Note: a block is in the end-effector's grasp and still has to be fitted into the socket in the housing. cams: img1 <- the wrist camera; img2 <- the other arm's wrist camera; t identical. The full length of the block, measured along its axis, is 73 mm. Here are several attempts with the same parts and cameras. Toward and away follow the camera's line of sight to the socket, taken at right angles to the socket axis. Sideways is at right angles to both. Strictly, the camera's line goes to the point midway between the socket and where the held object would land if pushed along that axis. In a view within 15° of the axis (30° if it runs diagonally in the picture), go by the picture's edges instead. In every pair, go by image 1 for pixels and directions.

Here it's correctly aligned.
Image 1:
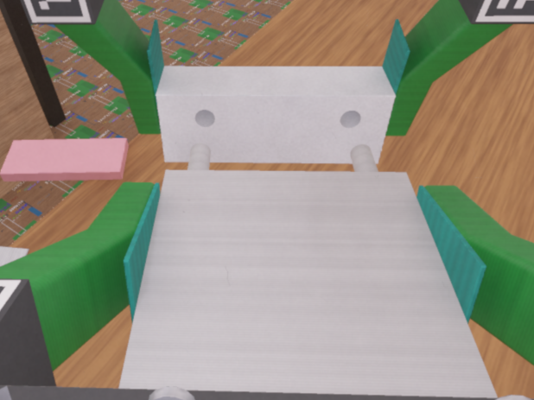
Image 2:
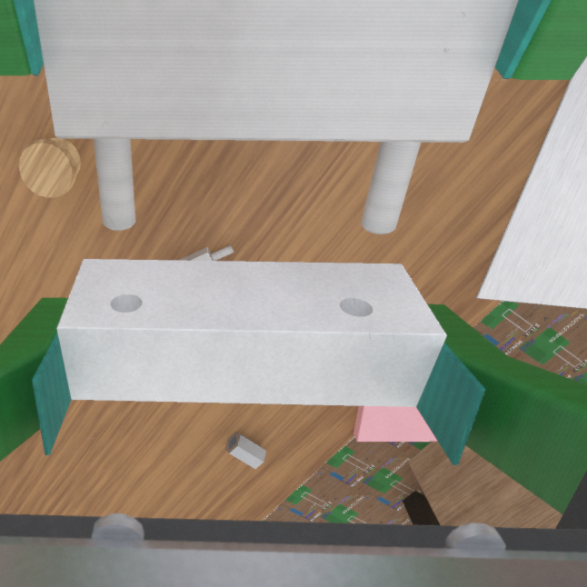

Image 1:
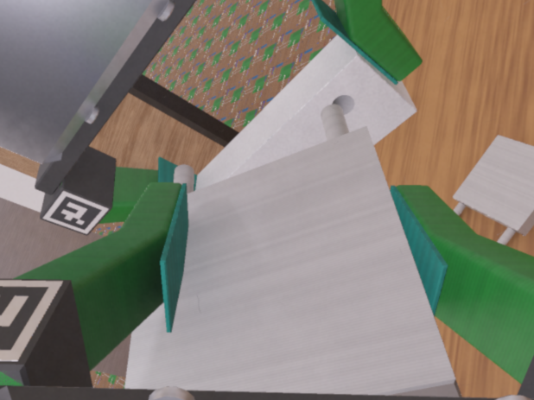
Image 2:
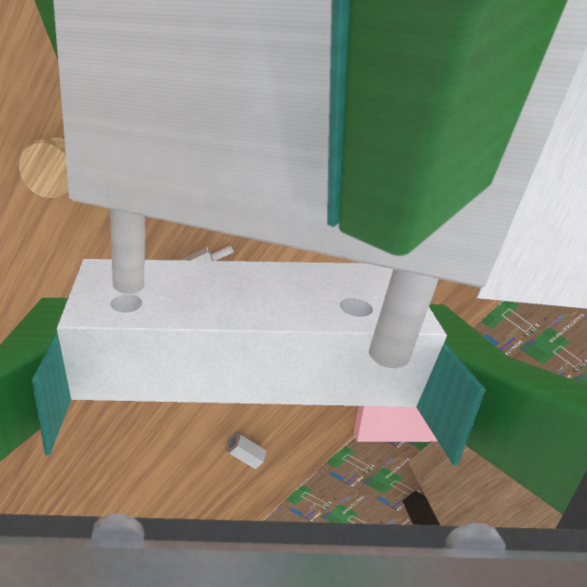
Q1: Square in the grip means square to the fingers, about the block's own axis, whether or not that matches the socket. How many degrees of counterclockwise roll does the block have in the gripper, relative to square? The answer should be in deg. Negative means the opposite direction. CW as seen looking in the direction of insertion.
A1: 26
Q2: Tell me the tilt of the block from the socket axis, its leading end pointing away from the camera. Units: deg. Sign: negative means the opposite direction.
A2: -6
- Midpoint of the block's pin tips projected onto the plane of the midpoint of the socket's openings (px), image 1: (253, 129)

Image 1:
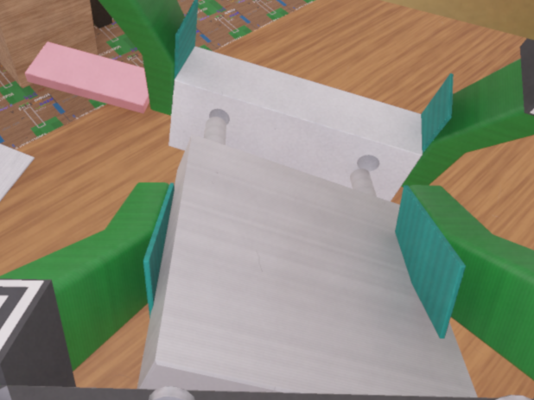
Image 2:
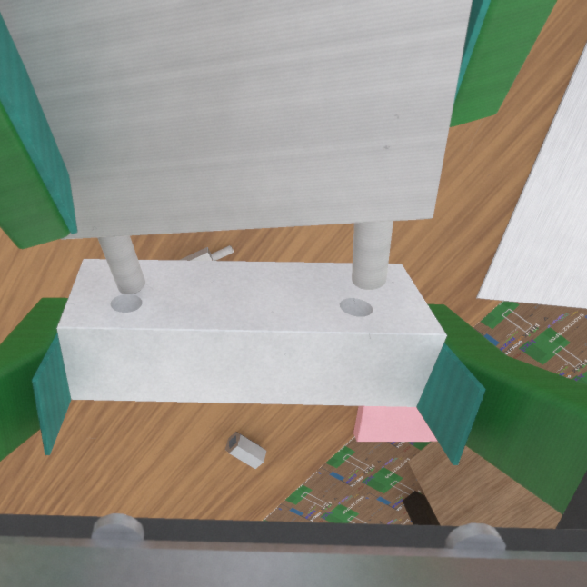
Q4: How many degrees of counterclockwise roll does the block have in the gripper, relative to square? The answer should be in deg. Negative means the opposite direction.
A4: -22
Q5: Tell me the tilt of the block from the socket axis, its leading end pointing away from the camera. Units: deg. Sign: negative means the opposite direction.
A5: 7
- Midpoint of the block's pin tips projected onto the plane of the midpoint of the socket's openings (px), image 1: (293, 140)

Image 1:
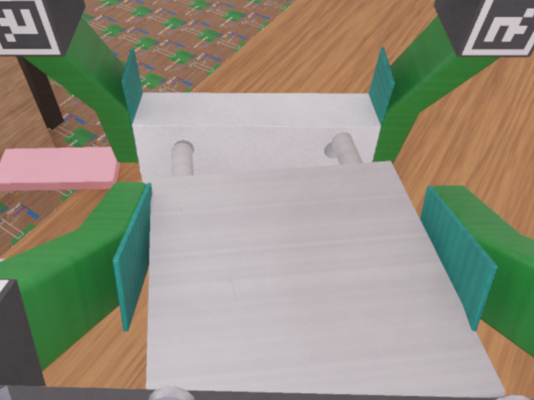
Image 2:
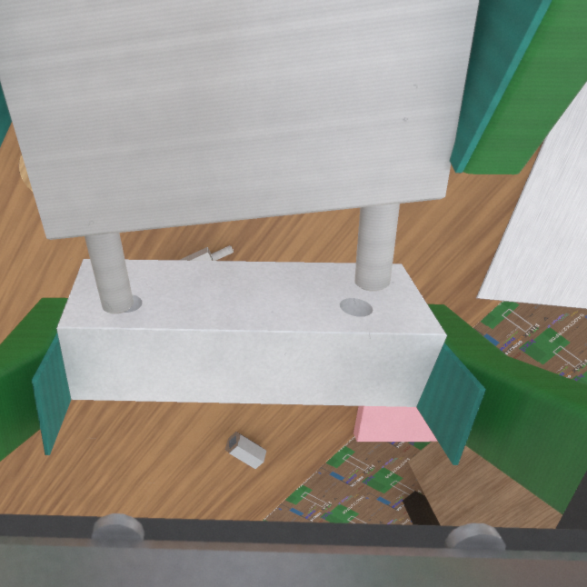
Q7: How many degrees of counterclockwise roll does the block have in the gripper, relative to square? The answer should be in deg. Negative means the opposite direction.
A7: 0
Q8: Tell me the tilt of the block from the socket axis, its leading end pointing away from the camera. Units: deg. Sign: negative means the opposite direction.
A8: -5
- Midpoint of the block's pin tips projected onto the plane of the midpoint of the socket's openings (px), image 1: (261, 131)

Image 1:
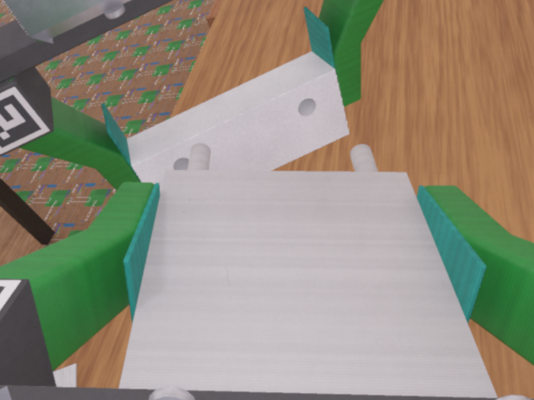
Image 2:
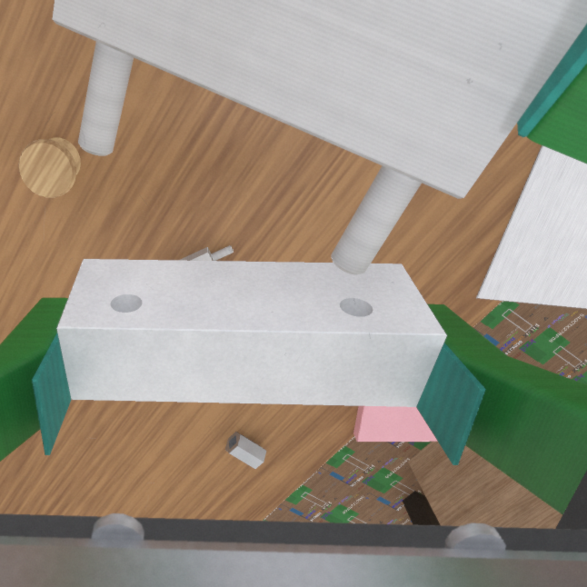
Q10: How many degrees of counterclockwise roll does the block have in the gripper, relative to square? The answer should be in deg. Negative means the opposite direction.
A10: 0
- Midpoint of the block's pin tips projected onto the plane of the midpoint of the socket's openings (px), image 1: (256, 118)

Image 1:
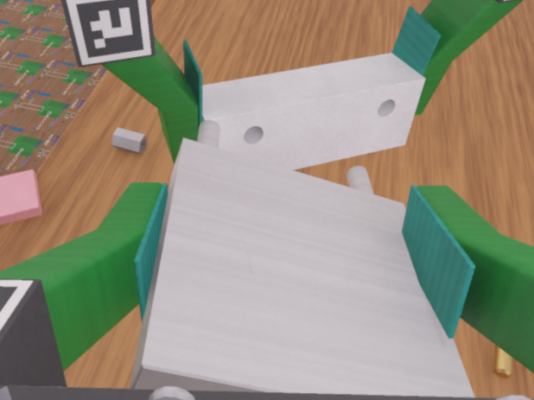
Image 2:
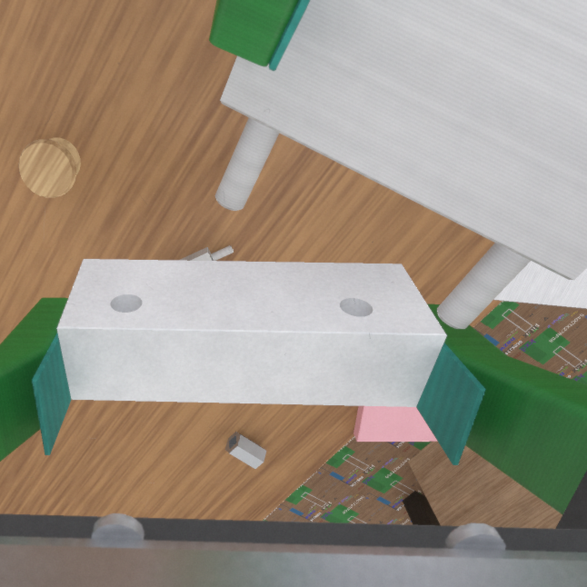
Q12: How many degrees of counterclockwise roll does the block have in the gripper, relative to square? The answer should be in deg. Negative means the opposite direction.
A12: -20
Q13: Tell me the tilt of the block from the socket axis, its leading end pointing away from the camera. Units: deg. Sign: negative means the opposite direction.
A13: 13
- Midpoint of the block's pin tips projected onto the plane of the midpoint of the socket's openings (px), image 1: (271, 131)
